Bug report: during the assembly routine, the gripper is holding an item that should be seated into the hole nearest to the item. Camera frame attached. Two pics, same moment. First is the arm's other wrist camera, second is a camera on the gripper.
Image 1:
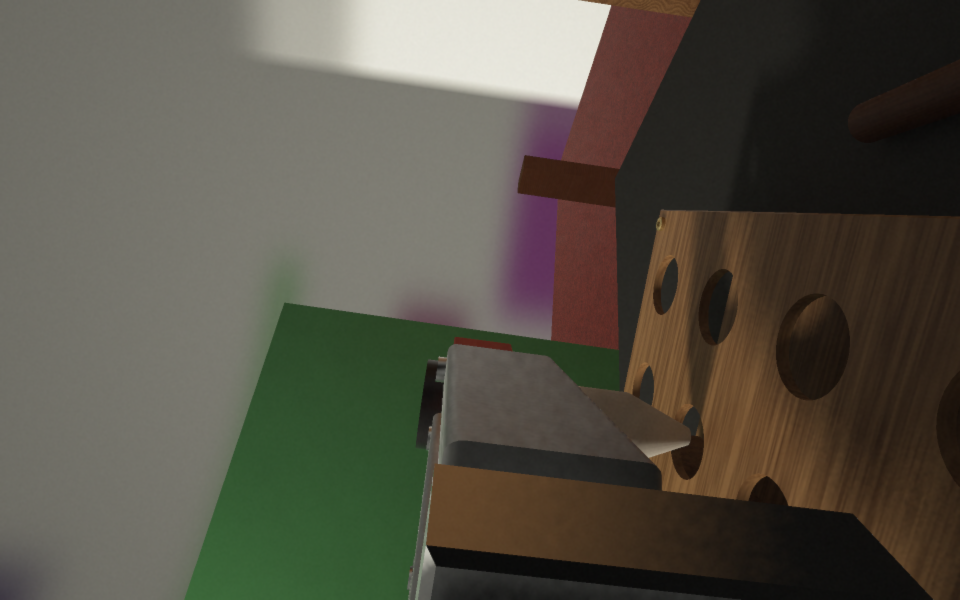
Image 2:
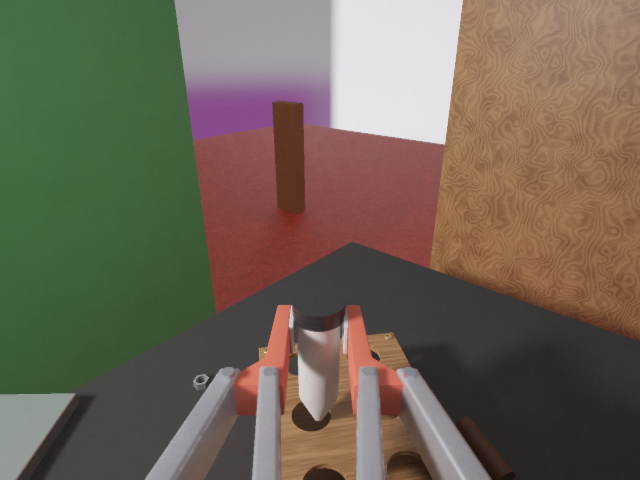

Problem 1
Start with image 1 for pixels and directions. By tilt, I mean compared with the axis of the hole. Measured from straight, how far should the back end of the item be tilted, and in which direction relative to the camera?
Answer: 2°, away from the camera

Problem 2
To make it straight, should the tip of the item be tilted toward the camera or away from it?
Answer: The tip should be tilted 2° toward the camera.

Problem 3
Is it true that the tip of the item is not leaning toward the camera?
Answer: Yes

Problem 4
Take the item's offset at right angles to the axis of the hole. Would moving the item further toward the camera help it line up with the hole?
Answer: No

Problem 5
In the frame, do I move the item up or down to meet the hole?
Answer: down

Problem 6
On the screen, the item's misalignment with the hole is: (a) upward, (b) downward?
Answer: (a) upward
